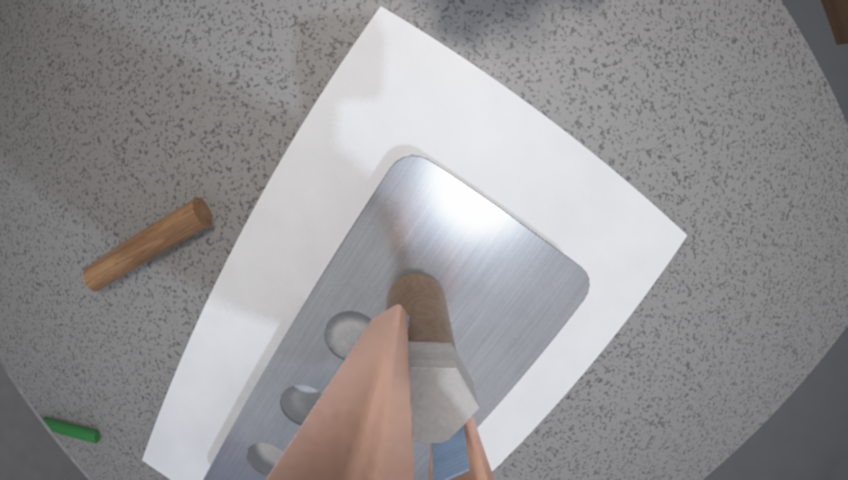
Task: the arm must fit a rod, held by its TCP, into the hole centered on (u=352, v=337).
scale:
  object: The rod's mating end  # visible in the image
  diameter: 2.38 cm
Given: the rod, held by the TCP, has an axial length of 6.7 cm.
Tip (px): (416, 301)
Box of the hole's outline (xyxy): [324, 310, 380, 362]
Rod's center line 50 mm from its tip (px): (420, 373)
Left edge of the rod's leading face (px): (386, 295)
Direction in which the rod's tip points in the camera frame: [-0.04, -0.31, 0.95]
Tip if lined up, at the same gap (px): (351, 339)
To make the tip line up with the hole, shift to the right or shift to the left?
Left
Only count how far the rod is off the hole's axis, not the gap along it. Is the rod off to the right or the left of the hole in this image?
The right
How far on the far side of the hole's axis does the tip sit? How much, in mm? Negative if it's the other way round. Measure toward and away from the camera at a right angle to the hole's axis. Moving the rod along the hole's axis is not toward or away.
-23.1
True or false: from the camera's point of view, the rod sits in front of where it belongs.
True
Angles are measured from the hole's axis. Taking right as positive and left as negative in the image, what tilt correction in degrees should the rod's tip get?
3.4°
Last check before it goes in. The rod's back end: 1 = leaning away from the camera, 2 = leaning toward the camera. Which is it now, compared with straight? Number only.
1
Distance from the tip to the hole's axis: 32.3 mm
